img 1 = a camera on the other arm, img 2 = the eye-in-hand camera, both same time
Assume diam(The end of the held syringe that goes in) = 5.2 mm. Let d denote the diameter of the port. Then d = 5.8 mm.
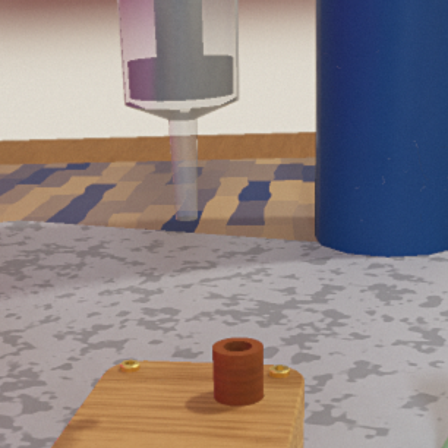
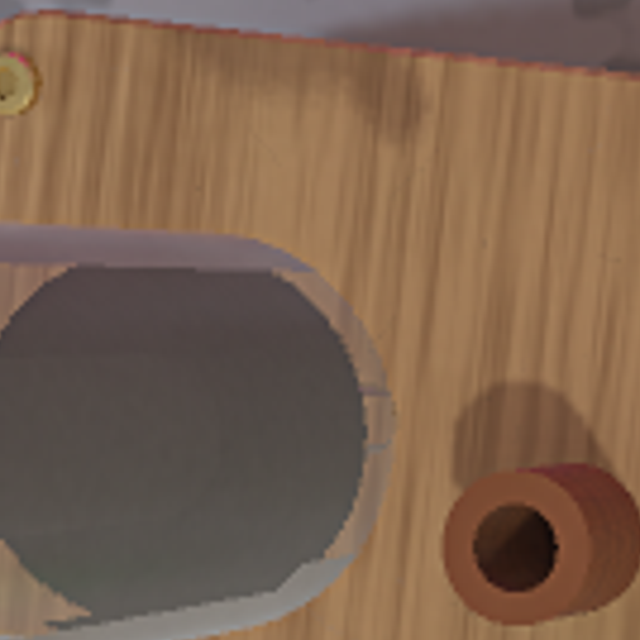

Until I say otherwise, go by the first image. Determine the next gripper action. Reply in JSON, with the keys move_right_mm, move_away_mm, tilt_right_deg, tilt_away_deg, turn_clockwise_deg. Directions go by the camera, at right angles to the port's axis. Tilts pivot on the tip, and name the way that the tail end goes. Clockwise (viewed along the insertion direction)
{"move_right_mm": 8.9, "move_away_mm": -1.3, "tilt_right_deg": 0, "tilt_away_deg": -1, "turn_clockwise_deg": 0}
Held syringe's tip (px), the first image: (186, 218)
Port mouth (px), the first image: (237, 346)
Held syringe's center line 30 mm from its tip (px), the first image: (179, 47)
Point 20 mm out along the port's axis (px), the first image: (235, 247)
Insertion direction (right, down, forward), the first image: [0.05, 0.90, 0.44]
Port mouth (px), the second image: (515, 548)
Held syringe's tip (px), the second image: (364, 420)
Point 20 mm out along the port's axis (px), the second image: (393, 569)
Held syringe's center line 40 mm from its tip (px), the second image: (28, 446)
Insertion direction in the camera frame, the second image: [0.22, -0.03, 0.98]
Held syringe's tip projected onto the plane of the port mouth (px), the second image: (524, 408)
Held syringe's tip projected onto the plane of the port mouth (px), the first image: (192, 345)
